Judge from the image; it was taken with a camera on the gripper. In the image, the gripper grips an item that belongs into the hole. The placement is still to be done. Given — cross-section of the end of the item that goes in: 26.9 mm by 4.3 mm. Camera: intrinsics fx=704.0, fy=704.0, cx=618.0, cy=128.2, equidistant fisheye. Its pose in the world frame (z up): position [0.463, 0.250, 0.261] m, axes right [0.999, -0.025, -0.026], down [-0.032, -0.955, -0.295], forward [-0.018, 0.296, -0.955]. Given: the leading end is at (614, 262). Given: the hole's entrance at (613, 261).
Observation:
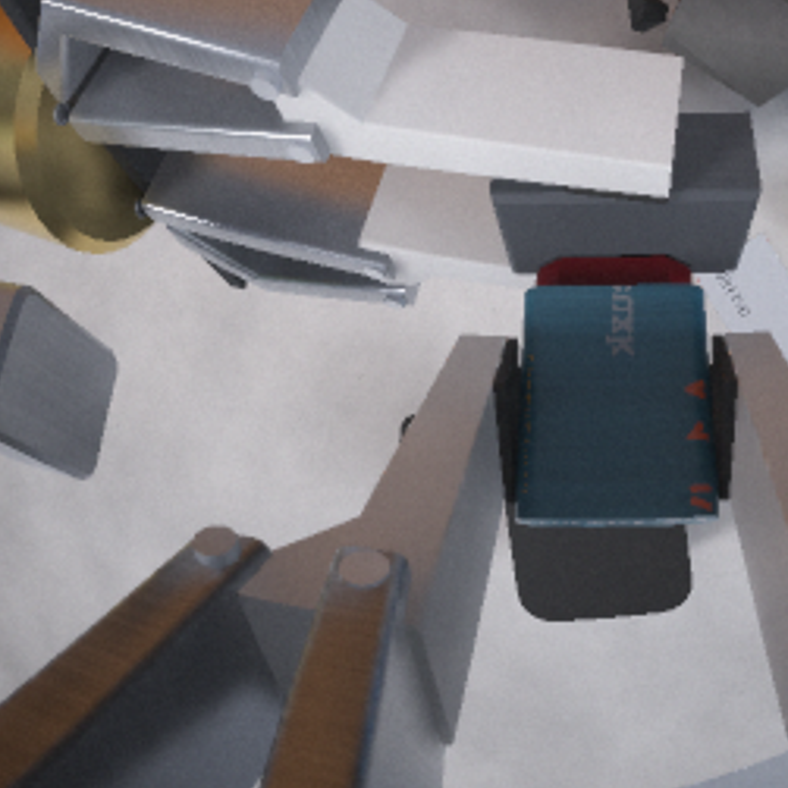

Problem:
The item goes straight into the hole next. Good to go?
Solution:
Yes. It's lined up and straight, so slide it straight in.
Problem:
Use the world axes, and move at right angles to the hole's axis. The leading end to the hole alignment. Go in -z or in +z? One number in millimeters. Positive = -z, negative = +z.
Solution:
0
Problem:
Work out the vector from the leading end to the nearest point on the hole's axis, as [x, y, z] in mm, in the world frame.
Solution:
[0.0, 0.0, 0.1]
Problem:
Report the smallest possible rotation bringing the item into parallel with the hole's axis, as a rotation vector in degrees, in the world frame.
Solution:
[0, 0, 0]
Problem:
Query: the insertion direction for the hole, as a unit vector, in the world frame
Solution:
[0.00, 0.94, -0.35]
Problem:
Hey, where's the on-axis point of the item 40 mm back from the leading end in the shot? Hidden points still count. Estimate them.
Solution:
(617, 498)
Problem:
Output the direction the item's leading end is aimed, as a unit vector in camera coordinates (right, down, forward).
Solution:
[-0.01, -0.79, 0.61]
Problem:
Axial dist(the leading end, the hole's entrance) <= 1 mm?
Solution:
Yes
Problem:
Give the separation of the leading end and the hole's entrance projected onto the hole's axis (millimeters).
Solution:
0 mm
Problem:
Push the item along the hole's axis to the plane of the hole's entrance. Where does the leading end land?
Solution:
(614, 261)
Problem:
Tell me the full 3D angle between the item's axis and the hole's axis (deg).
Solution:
0 deg
